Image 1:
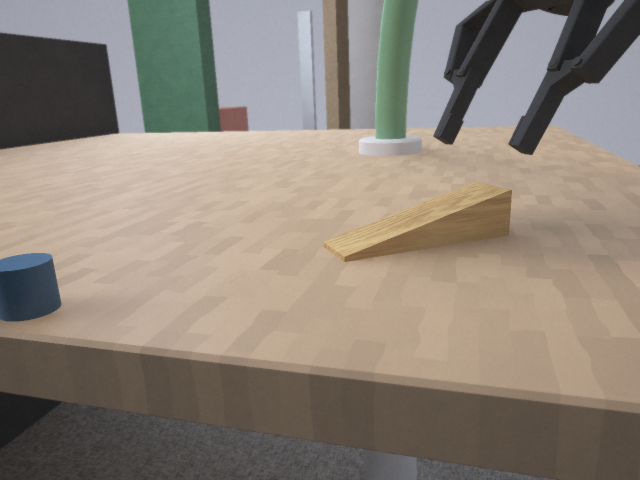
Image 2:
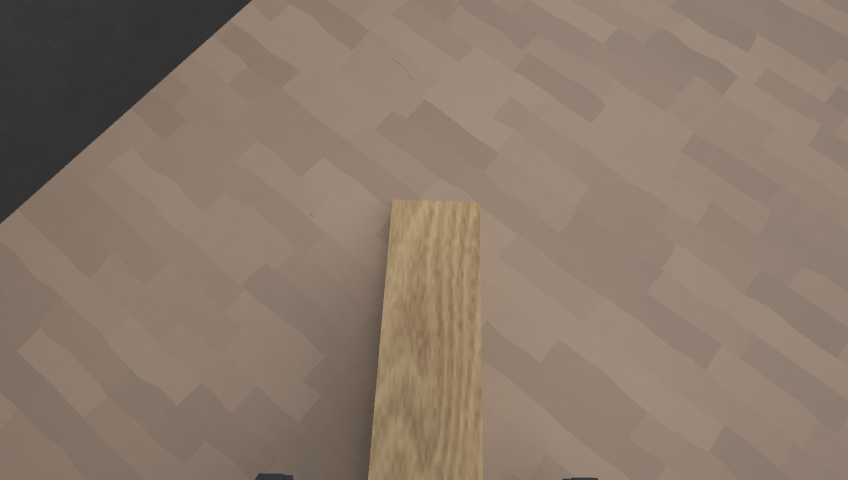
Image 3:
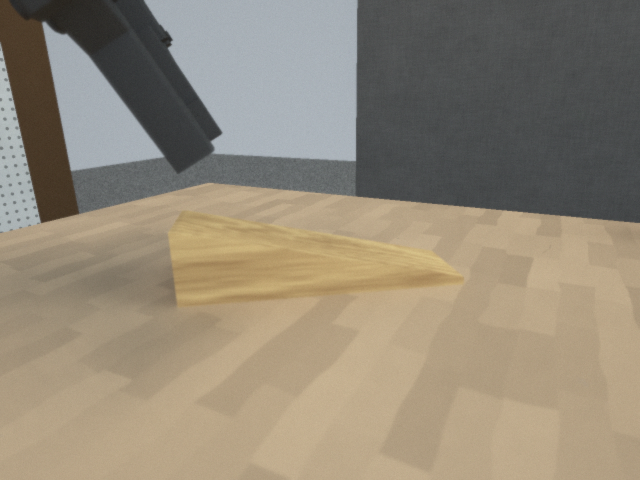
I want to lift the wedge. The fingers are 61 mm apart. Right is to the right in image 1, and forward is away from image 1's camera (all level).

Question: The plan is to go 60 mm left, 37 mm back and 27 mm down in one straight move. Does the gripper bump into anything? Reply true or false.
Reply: false
